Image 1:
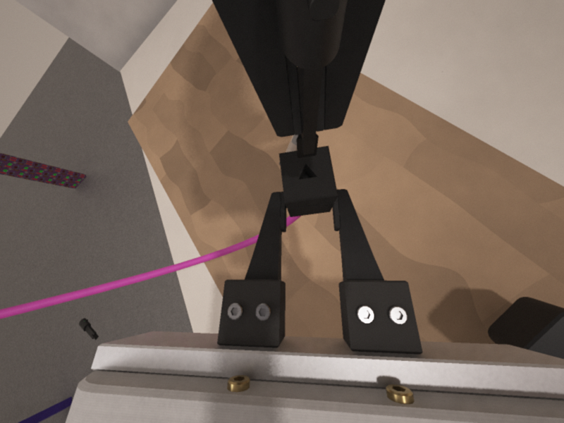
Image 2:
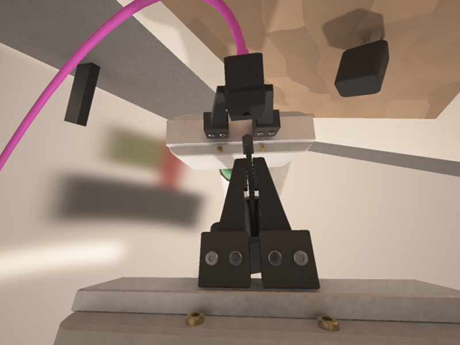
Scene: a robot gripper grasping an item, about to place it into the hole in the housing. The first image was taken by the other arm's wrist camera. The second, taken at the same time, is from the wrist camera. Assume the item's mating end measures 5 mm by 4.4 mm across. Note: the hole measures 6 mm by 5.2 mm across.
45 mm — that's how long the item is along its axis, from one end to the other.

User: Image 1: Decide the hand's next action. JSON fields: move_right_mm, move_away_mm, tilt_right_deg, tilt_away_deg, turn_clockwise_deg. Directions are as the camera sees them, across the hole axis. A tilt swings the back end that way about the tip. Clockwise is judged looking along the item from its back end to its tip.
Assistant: {"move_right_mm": 0.3, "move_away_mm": -1.5, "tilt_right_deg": -1, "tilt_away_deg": -1, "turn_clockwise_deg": 0}
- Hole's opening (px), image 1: [307, 173]
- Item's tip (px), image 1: [306, 152]
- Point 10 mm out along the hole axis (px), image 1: [307, 157]
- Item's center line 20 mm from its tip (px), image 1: [307, 91]
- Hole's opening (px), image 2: [246, 114]
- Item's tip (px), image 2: [247, 135]
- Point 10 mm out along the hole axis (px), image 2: [247, 135]
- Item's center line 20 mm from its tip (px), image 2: [250, 178]
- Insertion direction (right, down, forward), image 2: [-0.05, -1.00, 0.02]
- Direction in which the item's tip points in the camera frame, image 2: [-0.07, -1.00, 0.03]
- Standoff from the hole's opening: 10.4 mm
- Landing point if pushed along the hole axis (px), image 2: [245, 113]
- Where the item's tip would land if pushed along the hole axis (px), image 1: [306, 168]
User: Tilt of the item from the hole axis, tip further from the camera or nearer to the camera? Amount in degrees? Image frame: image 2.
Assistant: 1 degree further
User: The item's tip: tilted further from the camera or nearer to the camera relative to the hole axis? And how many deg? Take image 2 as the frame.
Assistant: 1 degree further
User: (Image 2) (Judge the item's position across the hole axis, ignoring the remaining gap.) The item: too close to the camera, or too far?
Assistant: Too close
